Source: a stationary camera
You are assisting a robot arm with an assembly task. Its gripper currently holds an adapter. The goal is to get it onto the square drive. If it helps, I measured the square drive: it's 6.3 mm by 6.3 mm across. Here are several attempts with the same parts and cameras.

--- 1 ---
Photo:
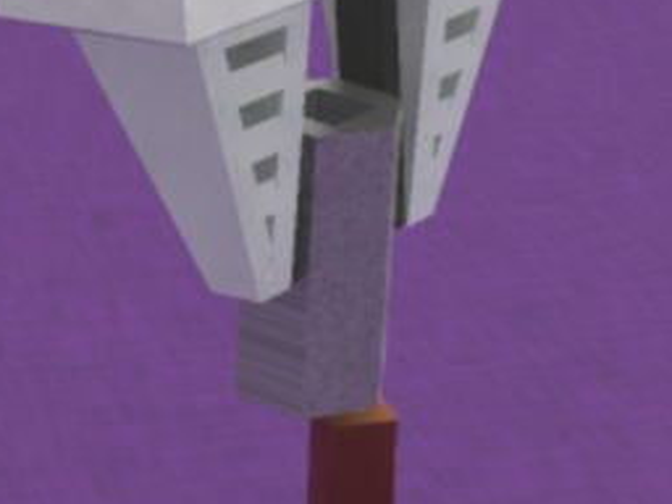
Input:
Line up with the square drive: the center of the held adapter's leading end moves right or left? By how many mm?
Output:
Right, 4.0 mm

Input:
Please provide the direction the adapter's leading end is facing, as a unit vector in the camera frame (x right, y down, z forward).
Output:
[-0.05, 0.93, 0.37]

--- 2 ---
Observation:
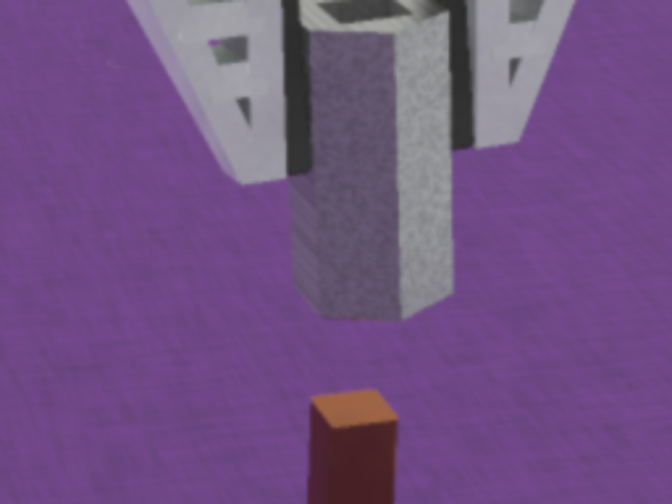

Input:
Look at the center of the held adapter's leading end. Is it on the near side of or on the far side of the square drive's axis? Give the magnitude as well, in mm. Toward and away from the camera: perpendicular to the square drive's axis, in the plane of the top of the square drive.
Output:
Far side, 3.3 mm

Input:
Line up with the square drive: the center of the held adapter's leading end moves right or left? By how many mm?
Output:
Left, 1.2 mm

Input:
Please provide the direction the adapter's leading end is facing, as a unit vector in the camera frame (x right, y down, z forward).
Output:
[0.04, 0.94, 0.35]

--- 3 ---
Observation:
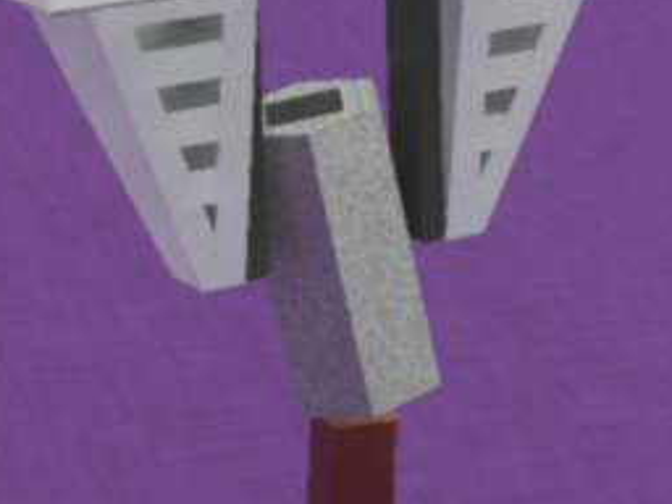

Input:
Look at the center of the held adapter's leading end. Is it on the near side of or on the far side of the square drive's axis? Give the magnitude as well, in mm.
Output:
Near side, 2.3 mm

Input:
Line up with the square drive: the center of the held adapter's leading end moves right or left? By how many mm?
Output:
Left, 1.1 mm

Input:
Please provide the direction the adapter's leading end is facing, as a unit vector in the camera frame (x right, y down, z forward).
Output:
[0.21, 0.92, 0.32]

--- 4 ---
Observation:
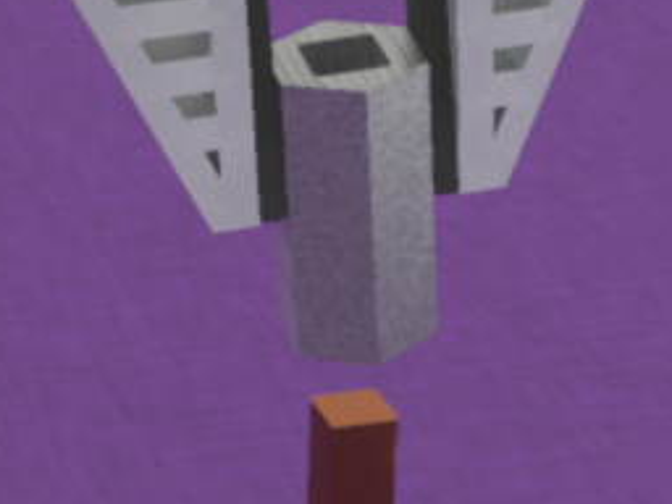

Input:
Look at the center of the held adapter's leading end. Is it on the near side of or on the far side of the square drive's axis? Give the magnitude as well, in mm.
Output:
0.0 mm

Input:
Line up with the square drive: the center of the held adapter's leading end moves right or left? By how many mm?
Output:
0.0 mm

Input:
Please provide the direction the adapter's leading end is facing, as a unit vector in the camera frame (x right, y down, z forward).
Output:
[0.05, 0.89, 0.46]

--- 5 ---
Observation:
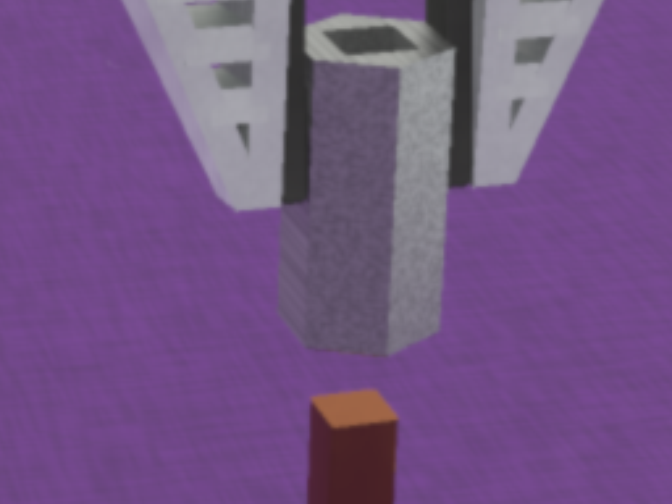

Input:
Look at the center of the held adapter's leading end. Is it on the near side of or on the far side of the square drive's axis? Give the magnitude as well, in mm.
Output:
0.0 mm

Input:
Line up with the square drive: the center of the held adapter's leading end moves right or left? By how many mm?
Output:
0.0 mm

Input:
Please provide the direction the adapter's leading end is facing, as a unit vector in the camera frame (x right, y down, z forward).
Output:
[-0.03, 0.93, 0.35]

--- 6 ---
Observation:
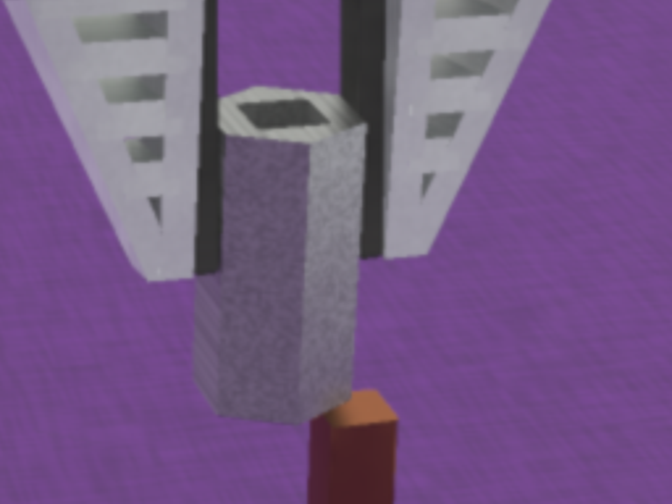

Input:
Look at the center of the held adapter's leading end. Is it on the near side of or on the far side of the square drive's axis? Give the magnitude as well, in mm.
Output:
Far side, 0.6 mm

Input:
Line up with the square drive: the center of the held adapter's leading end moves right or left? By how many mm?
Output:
Right, 7.5 mm

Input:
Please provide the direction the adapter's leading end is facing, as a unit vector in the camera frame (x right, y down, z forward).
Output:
[-0.04, 0.94, 0.35]

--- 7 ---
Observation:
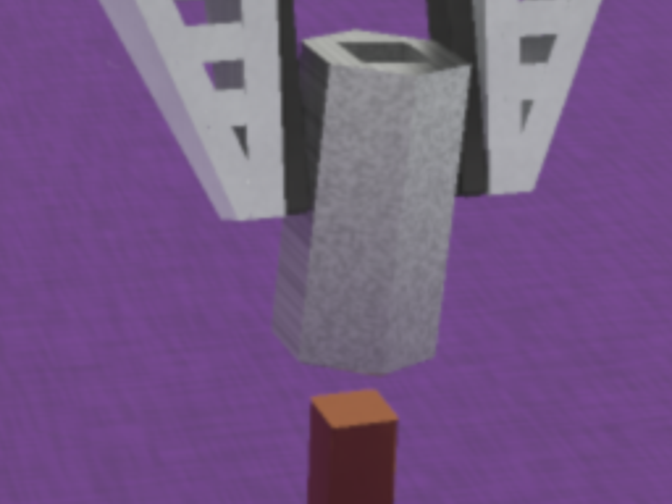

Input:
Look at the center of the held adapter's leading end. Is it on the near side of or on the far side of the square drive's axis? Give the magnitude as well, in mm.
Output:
Near side, 3.9 mm

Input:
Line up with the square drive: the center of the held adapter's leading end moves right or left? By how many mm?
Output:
Right, 0.4 mm

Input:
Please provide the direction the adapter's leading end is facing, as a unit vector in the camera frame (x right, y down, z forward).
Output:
[-0.10, 0.96, 0.28]

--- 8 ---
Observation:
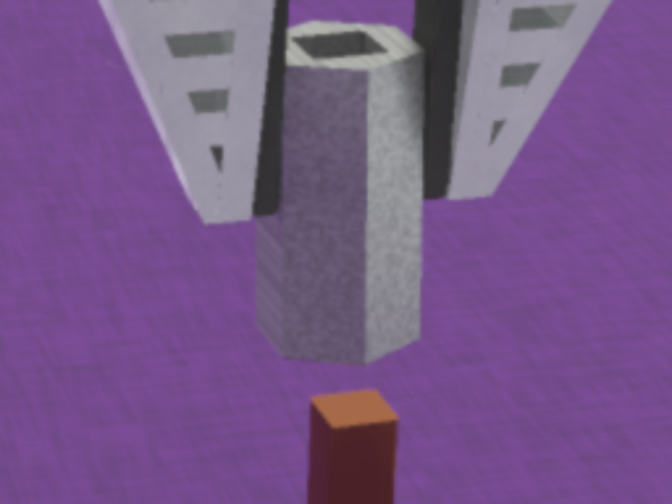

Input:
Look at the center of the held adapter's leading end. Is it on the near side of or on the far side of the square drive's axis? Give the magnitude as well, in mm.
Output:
Near side, 2.4 mm

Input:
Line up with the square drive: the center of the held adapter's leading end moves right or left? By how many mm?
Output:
Right, 1.7 mm

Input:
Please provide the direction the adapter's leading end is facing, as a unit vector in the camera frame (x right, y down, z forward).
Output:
[0.00, 0.94, 0.33]
